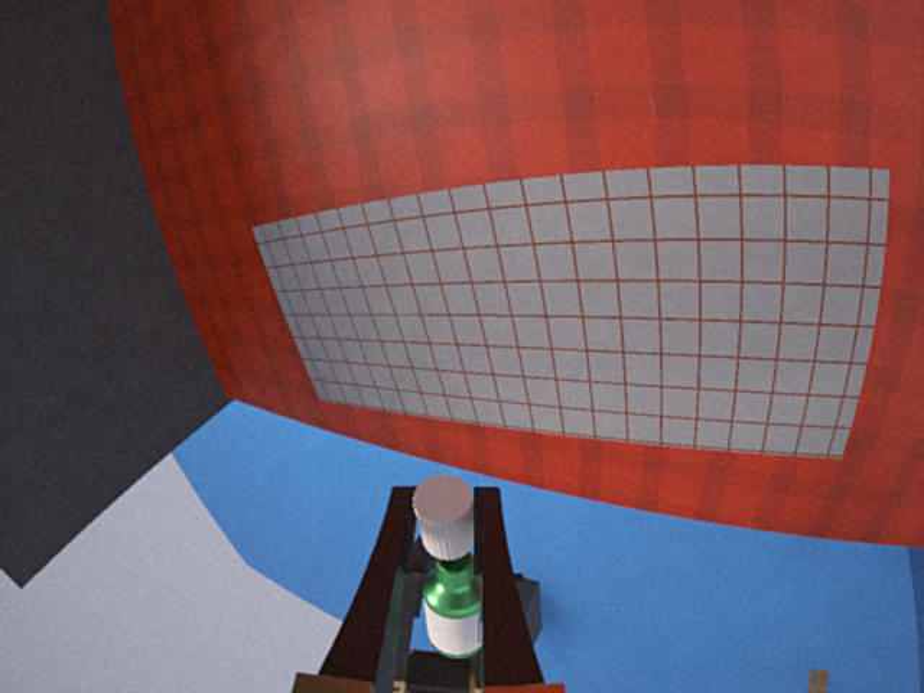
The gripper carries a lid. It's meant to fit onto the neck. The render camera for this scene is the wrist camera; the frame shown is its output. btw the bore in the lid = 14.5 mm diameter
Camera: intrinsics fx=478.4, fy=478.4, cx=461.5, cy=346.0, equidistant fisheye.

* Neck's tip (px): [455, 559]
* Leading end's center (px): [449, 536]
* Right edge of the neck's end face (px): [473, 558]
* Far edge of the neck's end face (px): [454, 545]
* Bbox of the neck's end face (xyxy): [436, 545, 473, 573]
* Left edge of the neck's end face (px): [436, 559]
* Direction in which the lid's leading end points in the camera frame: [0.06, 0.79, 0.62]

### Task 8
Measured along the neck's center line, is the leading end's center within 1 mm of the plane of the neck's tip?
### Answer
No
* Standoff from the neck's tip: 12.4 mm
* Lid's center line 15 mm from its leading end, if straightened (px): [448, 508]
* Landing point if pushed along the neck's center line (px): [450, 557]
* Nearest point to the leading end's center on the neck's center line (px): [454, 538]

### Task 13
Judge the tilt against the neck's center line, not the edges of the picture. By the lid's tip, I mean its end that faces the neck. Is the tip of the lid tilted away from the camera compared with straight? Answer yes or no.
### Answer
yes
